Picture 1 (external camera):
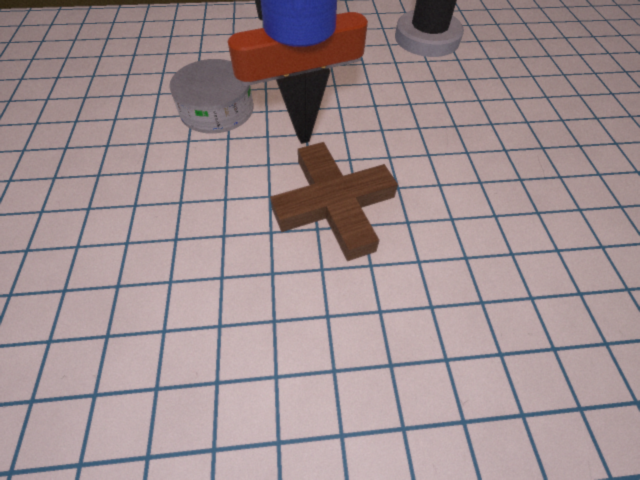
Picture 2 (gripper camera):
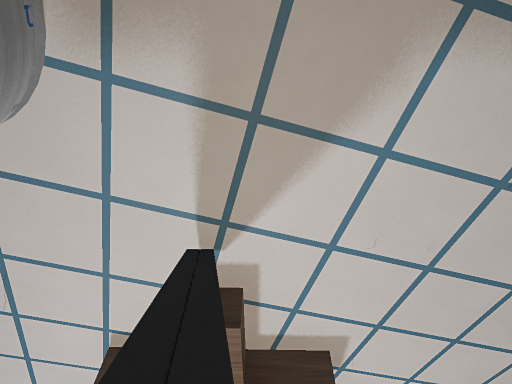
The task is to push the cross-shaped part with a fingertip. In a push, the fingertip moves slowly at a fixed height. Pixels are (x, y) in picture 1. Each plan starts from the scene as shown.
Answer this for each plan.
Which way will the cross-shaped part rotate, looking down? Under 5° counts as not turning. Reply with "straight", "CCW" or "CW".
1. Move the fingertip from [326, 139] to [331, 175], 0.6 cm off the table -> CCW
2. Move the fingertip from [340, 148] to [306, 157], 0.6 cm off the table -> CCW
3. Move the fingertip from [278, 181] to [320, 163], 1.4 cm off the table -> CW
